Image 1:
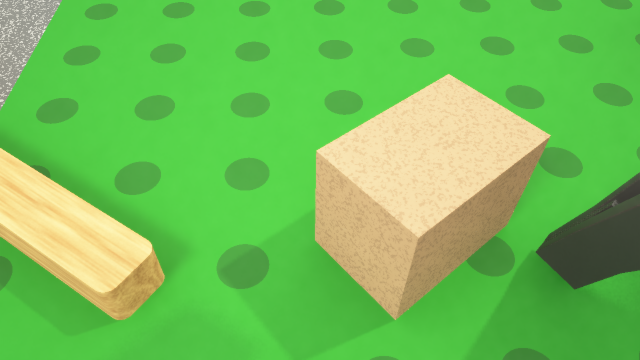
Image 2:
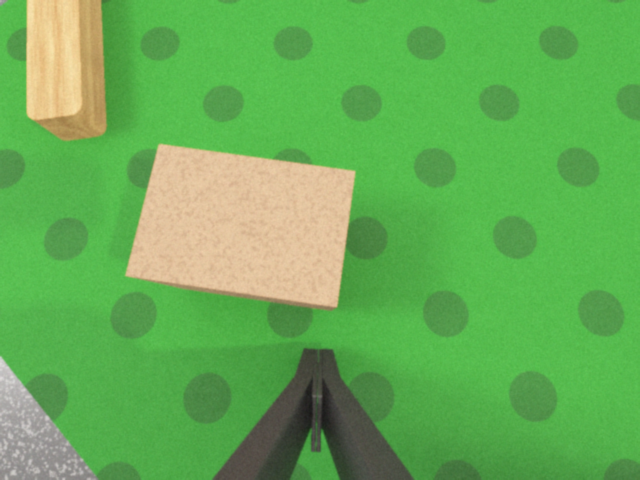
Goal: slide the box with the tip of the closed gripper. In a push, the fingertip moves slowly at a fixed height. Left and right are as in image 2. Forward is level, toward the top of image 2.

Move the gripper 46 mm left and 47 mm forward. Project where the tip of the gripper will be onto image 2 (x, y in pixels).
(212, 257)

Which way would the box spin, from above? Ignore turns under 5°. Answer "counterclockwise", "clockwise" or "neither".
clockwise
